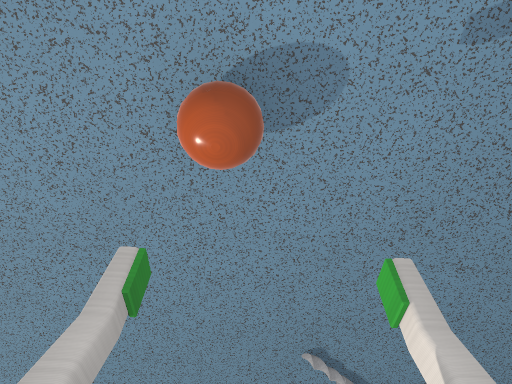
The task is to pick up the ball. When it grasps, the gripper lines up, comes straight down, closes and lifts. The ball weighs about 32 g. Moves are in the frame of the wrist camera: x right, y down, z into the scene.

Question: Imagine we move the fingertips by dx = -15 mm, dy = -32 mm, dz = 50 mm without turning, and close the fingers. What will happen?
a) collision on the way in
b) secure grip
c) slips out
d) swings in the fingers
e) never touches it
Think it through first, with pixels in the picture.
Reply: Open fingertips: (151, 175) and (314, 182)
Their height above the table: 50 mm
Way in: clear.
Between the pads: nothing. They close 5 mm short of it.
Answer: e

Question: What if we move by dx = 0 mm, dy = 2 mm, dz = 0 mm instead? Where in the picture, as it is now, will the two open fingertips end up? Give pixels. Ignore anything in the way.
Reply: (149, 267) and (380, 277)
